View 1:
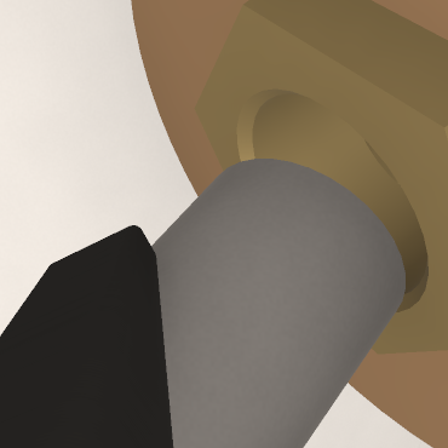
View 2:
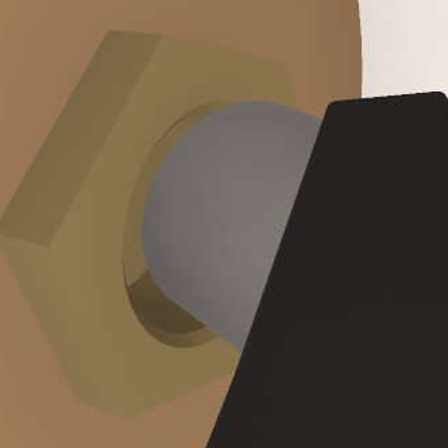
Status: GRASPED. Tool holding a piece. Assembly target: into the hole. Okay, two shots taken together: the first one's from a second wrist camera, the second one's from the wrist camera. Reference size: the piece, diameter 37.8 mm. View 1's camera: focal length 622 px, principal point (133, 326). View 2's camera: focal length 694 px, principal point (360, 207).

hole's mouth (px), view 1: (321, 208)
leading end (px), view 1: (297, 251)
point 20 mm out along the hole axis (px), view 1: (230, 277)
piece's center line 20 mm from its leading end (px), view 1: (232, 331)
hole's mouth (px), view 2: (216, 225)
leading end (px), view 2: (244, 210)
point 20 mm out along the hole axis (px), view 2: (313, 247)
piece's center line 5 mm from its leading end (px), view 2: (262, 220)
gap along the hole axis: 7 mm
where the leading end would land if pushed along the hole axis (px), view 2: (211, 203)
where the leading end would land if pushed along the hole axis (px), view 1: (327, 228)

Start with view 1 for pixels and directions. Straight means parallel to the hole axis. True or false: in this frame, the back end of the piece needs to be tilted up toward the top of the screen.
True

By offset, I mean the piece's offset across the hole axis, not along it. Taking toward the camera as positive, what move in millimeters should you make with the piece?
3 mm

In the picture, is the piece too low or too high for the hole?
It's too low in the picture.

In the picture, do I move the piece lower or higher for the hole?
Move it higher in the picture.

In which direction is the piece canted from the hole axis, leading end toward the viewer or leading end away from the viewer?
away

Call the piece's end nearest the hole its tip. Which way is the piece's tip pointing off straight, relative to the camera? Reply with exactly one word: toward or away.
away
